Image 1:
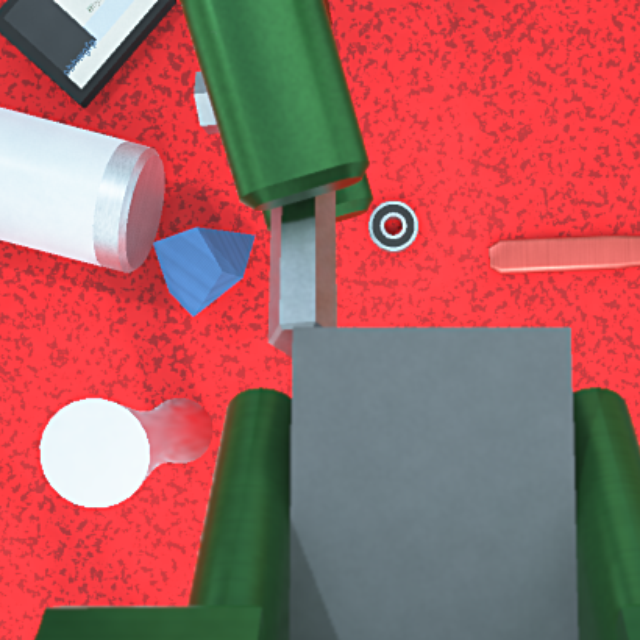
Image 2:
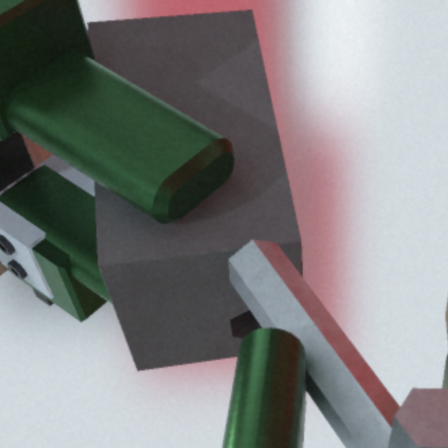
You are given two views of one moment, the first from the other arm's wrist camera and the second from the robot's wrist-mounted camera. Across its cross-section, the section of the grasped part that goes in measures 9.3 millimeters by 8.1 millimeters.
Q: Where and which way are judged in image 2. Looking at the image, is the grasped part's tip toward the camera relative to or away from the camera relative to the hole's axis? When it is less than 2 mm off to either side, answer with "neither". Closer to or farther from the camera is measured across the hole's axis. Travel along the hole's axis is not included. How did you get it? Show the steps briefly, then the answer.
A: Image 2: tip at (251, 259), hole at (255, 325)
Image 1: tip at (302, 343), hole at (466, 367)
Let g be the gap along the axis, d the offset away from image 2's camera, and s the offset to the right in image 2
s ≈ 1.0 mm
In image 2 it looks -10.1 mm out along the axis: 0.81 g + 0.59 d = -10.1
In image 1 it looks -21.6 mm across the axis (right is positive): 0.99 d - 0.11 s = -21.6
Solving: g = 3.3 mm, d = -21.7 mm
Final answer: toward
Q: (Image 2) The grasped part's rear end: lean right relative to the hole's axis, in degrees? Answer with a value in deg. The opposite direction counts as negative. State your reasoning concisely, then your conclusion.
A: Tip at (251, 259)
30 mm back along its center line: (352, 398)
If it were straight, that would be at (279, 426)
The difference has a component of 76.5 px right
At about 7.29 px/mm, that's 76.5 / 7.29 = 10.5 mm
Its rear end leans asin(10.5 / 30) = 20° that way, so its tip points left
Final answer: +20
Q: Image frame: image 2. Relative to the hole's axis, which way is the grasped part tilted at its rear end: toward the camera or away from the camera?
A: toward
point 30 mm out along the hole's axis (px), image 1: (464, 148)
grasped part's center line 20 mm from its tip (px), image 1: (303, 224)
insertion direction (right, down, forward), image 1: [0.00, 0.99, -0.11]
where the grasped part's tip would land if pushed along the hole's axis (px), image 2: (248, 243)
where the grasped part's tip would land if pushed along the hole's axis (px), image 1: (302, 368)
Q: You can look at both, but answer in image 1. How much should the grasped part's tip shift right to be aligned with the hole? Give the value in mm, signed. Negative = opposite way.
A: +21.7
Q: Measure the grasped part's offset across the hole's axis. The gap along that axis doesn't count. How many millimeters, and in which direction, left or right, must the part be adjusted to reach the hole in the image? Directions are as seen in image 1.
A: 21.7 mm, right
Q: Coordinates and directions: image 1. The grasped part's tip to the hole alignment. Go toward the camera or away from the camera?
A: toward
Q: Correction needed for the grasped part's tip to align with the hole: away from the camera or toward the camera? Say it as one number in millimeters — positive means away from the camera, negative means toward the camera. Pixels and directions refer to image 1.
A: -0.6
